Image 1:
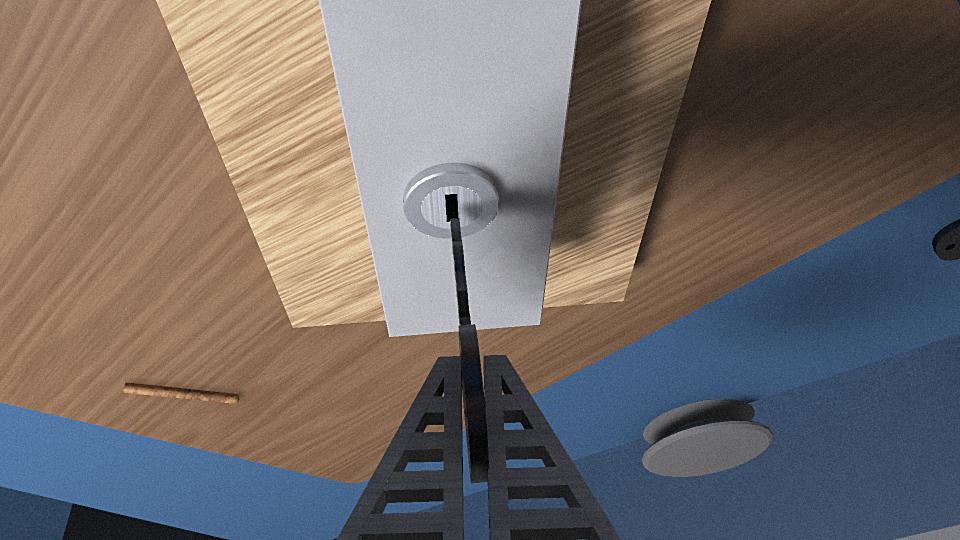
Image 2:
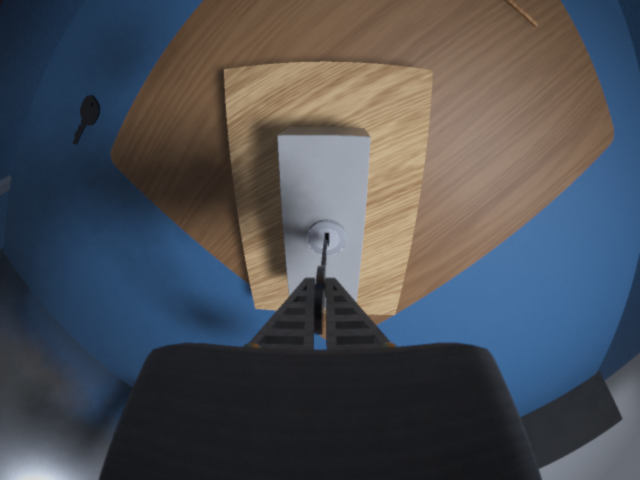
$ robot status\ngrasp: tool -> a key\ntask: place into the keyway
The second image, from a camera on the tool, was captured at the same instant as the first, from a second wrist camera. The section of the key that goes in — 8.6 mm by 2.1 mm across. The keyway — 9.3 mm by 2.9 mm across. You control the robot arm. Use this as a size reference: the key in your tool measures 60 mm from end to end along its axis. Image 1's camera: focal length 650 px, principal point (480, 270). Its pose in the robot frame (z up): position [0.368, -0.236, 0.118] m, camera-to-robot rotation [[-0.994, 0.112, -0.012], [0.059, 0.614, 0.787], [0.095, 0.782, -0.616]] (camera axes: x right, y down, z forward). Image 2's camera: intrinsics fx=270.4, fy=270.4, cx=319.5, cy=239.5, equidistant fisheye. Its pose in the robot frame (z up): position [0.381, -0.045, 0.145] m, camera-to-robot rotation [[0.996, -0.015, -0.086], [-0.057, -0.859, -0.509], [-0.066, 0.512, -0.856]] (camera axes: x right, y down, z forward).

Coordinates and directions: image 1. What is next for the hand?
It's lined up and straight, so push it straight in.
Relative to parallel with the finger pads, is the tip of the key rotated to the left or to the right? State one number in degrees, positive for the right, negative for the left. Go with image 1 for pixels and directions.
-4
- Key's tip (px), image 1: (454, 222)
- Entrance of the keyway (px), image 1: (451, 208)
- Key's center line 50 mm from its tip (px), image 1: (474, 422)
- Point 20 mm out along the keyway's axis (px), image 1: (458, 274)
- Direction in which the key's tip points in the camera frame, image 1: [-0.10, -0.79, 0.61]
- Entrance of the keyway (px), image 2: (326, 239)
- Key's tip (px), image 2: (325, 243)
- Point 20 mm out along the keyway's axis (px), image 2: (325, 259)
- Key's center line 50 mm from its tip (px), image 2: (319, 306)
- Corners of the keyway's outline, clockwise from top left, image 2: (324, 232), (329, 232), (329, 246), (324, 246)
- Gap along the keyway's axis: 4.6 mm
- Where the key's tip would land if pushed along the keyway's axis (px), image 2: (326, 239)
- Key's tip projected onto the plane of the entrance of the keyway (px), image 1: (453, 207)
